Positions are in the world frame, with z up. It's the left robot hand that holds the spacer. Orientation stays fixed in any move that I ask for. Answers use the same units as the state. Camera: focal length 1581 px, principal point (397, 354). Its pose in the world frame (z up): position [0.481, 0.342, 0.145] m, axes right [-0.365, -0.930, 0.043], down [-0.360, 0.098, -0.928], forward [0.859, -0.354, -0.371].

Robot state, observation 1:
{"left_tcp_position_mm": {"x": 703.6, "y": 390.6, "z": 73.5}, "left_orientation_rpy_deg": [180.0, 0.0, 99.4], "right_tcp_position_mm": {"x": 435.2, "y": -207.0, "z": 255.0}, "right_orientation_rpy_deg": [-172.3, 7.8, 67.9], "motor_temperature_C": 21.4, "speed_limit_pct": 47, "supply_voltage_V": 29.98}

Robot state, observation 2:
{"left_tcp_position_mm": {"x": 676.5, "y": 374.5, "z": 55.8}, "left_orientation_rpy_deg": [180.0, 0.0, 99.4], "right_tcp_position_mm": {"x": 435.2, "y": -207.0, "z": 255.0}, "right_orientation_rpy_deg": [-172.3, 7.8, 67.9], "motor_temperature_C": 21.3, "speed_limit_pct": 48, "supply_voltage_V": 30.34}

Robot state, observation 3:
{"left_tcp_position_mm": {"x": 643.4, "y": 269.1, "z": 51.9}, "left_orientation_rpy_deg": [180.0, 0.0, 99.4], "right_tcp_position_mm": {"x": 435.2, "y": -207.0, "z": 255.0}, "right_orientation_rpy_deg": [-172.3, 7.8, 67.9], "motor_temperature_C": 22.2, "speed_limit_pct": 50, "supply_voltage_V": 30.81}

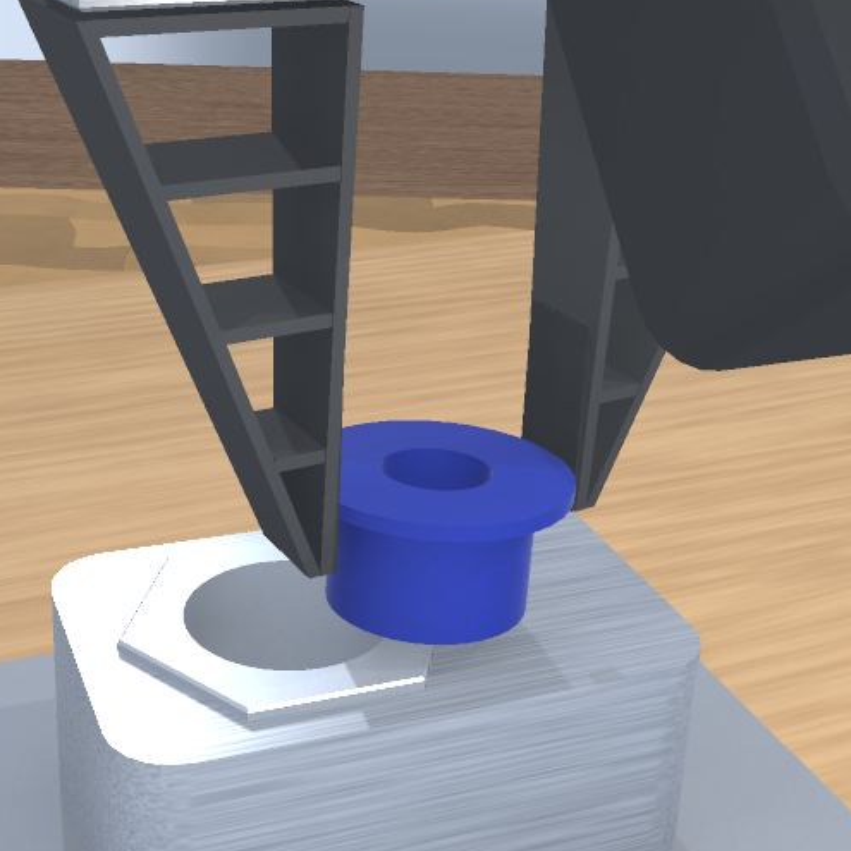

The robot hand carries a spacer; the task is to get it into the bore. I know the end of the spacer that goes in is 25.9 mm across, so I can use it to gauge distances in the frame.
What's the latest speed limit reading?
50%

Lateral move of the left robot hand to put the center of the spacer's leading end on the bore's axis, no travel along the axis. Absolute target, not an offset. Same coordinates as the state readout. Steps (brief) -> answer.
Now at {"x": 643.4, "y": 269.1, "z": 51.9}
Move by {"x": 5.7, "y": 16.6, "z": 0.0}
x: 643.4 + 5.7 = 649.1
y: 269.1 + 16.6 = 285.7
z: 51.9 + 0.0 = 51.9
Answer: {"x": 649.1, "y": 285.7, "z": 51.9}
